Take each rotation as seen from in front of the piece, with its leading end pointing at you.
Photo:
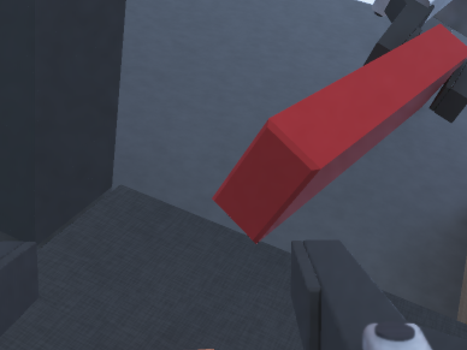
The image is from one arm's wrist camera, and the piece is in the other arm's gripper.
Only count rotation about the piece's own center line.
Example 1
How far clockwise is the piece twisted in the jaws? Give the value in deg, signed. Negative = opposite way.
7
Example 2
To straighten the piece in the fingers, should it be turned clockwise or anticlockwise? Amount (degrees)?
7° anticlockwise
